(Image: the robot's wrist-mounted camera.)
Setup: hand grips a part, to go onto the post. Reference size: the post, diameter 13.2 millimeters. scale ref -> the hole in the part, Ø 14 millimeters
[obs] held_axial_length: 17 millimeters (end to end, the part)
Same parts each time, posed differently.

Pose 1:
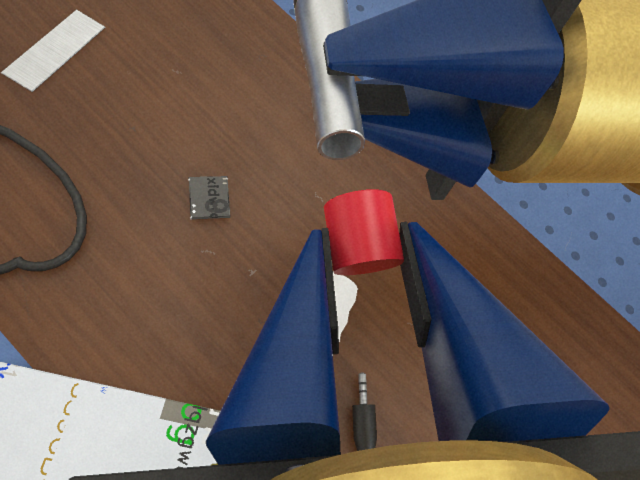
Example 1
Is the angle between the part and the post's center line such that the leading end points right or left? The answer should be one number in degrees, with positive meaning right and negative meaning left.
-0.9
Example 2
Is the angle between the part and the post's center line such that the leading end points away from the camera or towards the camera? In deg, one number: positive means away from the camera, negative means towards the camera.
-13.8
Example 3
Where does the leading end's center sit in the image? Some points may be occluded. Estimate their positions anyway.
x=357, y=201
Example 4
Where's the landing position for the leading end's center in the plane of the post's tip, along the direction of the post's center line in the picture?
x=348, y=145

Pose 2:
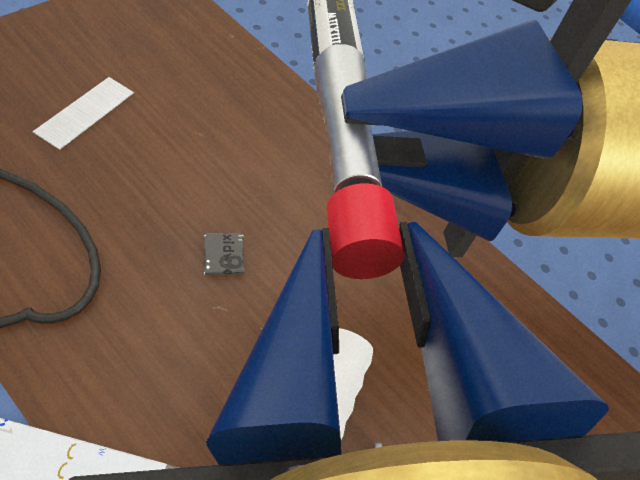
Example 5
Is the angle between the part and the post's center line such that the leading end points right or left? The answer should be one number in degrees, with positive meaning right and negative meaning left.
0.1
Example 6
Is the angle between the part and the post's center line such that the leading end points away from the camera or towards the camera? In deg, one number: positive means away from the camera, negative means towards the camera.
-0.1
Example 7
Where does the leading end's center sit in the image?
x=359, y=205
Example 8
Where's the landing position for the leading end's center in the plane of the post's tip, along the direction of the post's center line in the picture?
x=357, y=192

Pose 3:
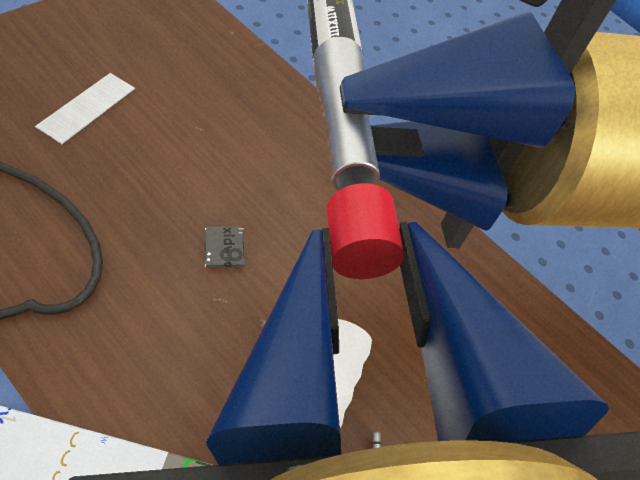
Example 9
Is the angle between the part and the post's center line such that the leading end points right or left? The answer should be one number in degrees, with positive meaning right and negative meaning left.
0.0
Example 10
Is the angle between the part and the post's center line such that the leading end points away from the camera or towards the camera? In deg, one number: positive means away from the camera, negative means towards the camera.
0.0
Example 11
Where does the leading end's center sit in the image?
x=359, y=205
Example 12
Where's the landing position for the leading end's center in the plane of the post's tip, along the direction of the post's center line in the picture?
x=355, y=179

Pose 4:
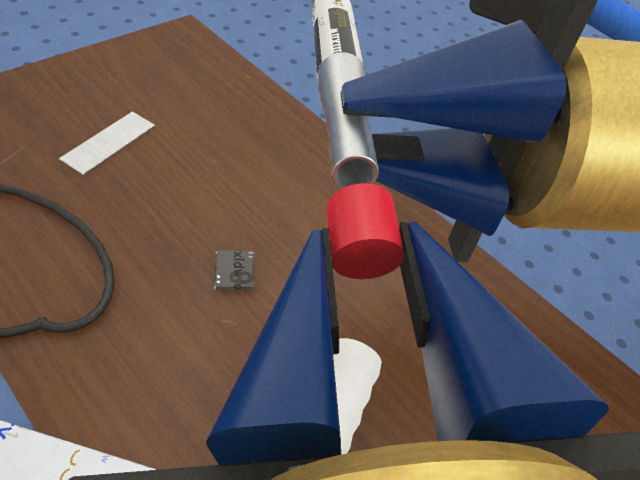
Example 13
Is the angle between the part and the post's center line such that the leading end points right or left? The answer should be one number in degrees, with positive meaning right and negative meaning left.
-0.2
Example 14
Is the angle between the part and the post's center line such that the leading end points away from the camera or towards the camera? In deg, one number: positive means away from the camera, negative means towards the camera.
-7.2
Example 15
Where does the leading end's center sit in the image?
x=359, y=205
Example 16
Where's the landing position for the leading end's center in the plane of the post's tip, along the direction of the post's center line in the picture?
x=355, y=175

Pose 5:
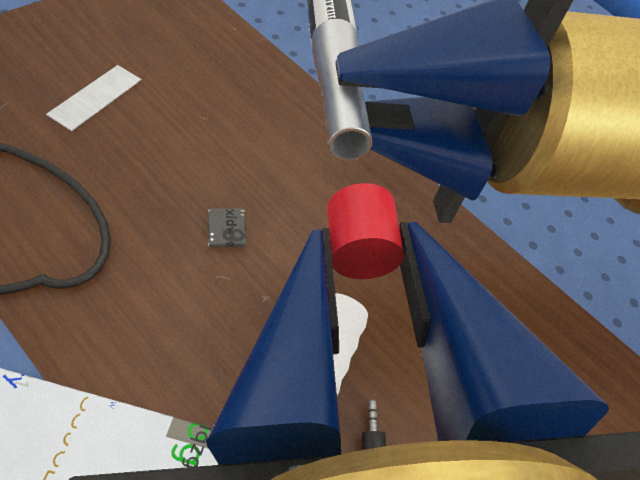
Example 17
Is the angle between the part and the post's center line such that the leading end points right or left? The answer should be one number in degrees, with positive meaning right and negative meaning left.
1.1
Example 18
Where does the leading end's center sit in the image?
x=360, y=205
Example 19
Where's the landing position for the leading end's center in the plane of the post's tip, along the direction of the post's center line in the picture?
x=350, y=141

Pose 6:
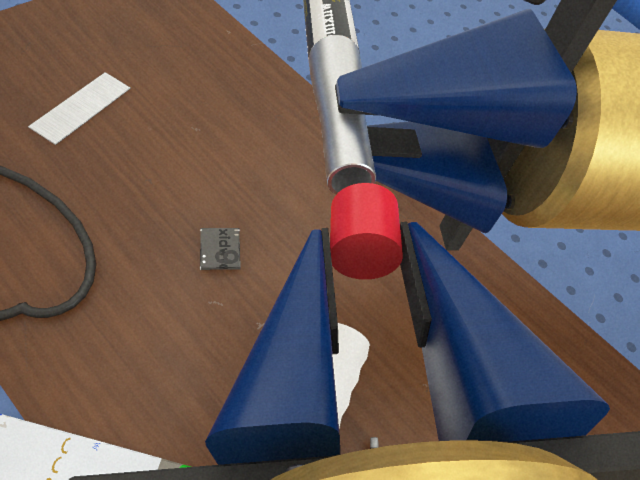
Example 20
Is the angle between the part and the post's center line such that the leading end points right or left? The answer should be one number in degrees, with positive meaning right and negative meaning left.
5.0
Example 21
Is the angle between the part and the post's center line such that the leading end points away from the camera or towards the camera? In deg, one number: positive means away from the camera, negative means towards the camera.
6.6
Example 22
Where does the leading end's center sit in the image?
x=364, y=207
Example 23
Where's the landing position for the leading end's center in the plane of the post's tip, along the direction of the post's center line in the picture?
x=361, y=189

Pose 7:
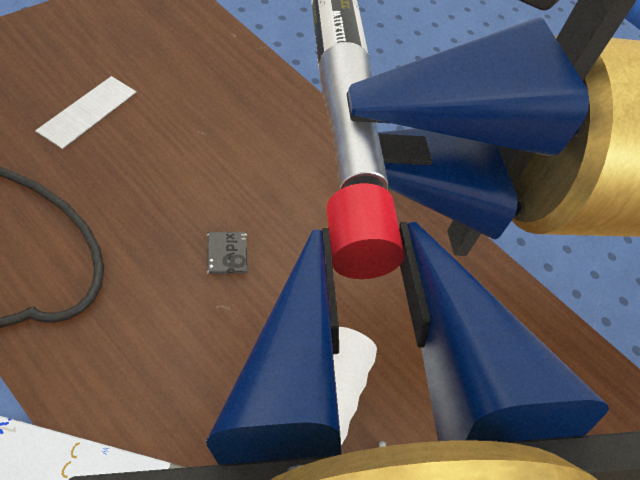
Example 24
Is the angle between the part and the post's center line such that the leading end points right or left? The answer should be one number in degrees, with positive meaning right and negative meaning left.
0.0
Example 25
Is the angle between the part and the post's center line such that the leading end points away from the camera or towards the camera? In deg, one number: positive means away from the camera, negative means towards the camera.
0.0
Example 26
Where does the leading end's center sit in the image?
x=359, y=205
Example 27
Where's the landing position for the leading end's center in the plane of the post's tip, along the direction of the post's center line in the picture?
x=357, y=191

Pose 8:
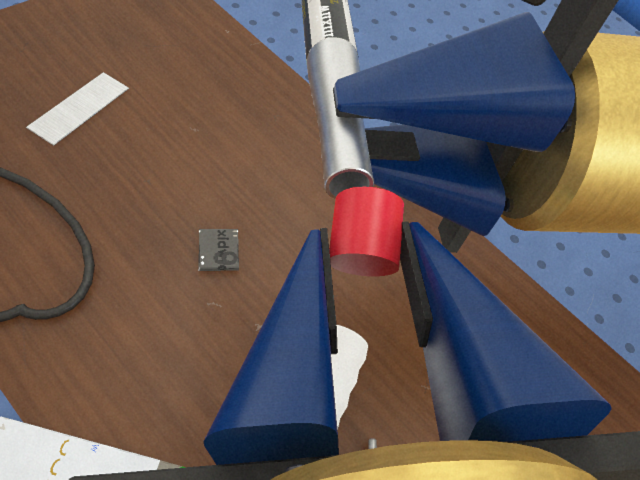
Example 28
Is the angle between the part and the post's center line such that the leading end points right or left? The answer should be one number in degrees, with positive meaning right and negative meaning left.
13.3
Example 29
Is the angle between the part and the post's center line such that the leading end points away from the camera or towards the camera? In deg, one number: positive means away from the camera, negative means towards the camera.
-13.7
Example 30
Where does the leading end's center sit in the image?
x=369, y=201
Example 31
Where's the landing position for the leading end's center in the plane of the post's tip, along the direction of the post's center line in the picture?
x=366, y=183
